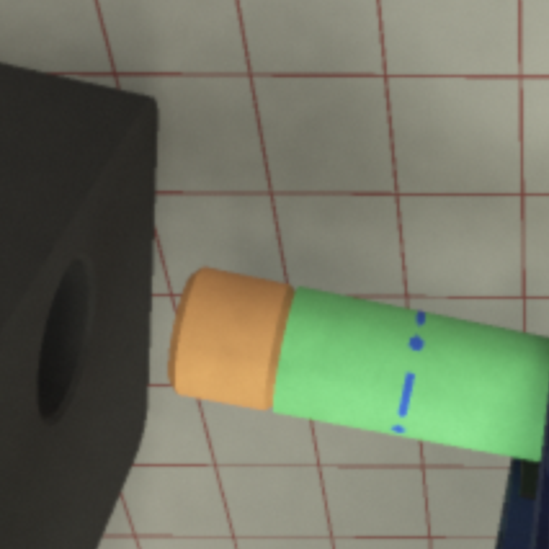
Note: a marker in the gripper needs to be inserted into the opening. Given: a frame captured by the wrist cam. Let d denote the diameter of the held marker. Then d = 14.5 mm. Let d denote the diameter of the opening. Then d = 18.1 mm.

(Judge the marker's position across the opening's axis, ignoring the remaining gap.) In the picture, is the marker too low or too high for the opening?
It's too high in the picture.

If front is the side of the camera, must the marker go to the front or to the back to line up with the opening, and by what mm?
To the back, 1.6 mm.

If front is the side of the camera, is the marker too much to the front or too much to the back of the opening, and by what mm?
Too much to the front, 1.6 mm.

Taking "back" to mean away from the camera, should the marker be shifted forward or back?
back
